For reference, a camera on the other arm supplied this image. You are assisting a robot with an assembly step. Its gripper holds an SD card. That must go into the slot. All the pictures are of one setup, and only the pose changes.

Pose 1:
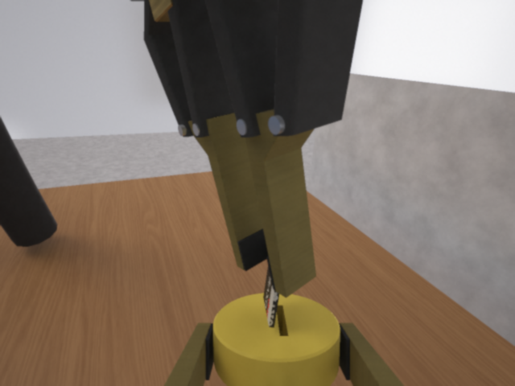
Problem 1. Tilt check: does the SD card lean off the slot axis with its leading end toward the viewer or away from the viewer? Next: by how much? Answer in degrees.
away, 1°

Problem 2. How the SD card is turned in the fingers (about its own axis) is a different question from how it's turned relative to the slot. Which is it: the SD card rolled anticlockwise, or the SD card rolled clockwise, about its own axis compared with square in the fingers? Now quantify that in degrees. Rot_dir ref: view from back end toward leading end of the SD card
clockwise, 32°

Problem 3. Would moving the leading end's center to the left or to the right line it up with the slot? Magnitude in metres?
right, 0.0058 m

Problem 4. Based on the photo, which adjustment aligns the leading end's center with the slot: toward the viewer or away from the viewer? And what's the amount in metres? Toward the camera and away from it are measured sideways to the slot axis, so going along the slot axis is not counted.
toward, 0.0001 m

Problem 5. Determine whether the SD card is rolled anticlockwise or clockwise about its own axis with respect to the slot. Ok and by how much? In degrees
anticlockwise, 4°

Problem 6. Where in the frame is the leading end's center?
(268, 311)

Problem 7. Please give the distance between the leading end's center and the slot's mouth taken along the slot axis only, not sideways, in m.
0.0032 m

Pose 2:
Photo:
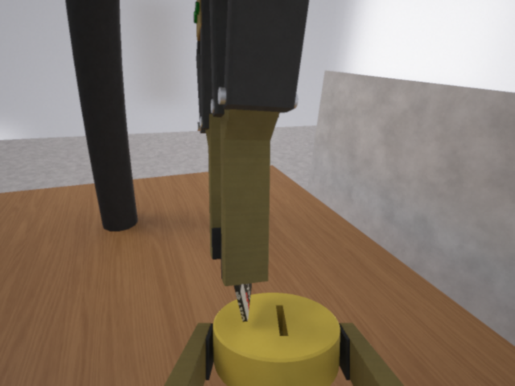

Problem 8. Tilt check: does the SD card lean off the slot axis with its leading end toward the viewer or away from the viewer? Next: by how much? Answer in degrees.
away, 13°

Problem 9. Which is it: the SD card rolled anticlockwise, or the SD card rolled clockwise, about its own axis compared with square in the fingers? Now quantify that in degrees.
clockwise, 22°

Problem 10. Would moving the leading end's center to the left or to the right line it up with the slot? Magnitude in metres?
right, 0.0148 m

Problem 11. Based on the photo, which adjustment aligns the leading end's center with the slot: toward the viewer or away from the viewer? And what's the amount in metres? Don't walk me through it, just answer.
toward, 0.0037 m

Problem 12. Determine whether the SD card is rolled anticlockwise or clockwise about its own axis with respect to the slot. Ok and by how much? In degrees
clockwise, 4°

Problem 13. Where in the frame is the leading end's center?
(247, 302)

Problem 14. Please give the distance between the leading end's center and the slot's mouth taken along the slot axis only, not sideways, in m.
0.0057 m

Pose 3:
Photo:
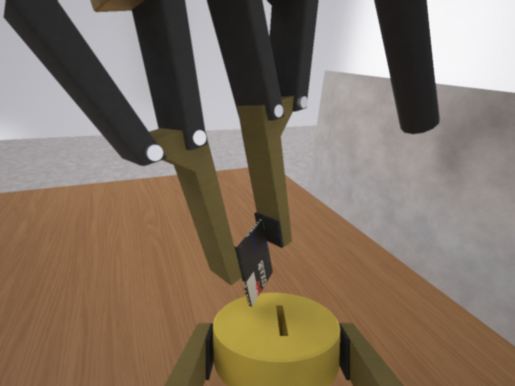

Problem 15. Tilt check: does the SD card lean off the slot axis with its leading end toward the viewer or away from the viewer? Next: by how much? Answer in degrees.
away, 20°

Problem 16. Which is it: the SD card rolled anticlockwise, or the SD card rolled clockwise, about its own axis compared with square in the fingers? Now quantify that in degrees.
anticlockwise, 22°

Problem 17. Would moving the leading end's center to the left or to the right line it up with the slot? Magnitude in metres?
right, 0.0092 m

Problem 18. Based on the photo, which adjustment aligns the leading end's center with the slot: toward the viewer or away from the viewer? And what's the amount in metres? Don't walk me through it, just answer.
toward, 0.0160 m

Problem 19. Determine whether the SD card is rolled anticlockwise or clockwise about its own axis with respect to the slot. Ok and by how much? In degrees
clockwise, 28°

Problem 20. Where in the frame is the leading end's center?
(261, 288)

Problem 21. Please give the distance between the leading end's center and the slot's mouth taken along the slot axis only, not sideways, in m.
0.0068 m
